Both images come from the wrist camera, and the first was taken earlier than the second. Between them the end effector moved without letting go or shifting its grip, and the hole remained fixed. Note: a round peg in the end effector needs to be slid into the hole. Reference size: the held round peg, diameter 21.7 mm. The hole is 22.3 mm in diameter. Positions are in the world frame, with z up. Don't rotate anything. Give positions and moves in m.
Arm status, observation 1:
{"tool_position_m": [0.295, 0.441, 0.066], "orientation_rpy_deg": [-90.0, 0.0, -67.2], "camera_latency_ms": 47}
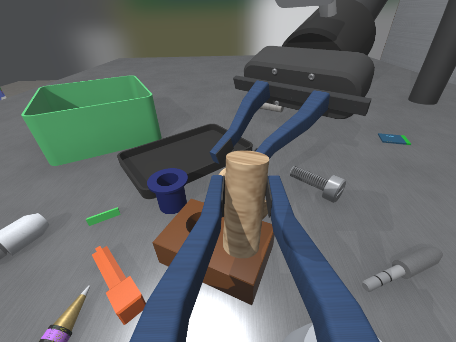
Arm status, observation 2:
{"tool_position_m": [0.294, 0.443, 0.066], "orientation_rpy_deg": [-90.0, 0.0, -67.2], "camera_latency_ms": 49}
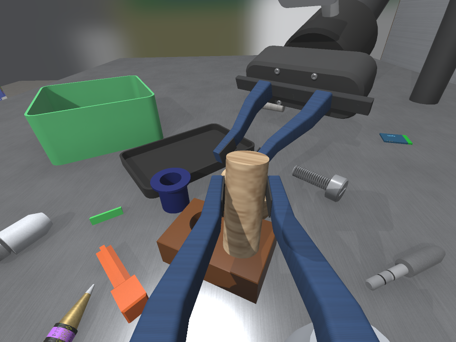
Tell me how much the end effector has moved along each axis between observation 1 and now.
[-0.001, 0.002, 0.000]
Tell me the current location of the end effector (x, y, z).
[0.294, 0.443, 0.066]
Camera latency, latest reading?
49 ms
